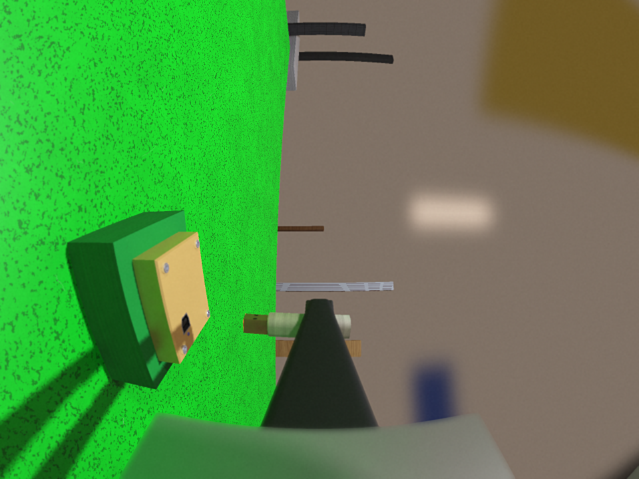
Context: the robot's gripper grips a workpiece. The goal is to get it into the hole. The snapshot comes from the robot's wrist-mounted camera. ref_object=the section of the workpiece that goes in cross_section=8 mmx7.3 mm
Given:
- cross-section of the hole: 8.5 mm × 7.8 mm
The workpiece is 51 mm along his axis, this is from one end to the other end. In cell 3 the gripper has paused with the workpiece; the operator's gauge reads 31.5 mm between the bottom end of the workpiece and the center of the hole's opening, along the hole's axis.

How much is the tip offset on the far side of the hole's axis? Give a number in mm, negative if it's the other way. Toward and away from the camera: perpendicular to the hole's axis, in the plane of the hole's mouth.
1.7
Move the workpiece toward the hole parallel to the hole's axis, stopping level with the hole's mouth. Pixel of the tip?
(187, 318)
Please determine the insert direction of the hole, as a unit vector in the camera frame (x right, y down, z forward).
[-1.00, 0.00, 0.00]
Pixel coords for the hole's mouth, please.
(185, 323)
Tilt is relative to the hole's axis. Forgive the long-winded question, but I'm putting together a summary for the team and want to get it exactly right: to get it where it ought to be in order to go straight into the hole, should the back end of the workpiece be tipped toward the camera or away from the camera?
Toward
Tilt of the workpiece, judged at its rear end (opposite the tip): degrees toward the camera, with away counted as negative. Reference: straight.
-4°
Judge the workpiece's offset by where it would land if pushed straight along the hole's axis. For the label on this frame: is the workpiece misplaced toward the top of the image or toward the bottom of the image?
Top
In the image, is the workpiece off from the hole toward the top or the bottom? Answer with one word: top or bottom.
top
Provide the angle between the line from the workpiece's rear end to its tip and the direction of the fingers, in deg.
92
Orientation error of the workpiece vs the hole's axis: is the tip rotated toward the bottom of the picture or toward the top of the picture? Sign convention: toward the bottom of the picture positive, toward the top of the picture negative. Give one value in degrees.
-2
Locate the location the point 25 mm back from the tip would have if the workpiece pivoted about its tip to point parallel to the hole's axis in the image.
(294, 324)
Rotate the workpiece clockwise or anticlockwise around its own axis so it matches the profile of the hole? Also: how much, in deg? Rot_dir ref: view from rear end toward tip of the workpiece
Unclear from this view: somewhere between 8° clockwise and 21° anticlockwise. A closer look or another angle would help.
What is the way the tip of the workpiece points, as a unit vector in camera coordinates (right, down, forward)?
[-1.00, -0.04, -0.05]
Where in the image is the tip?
(244, 322)
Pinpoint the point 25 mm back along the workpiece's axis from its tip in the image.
(295, 325)
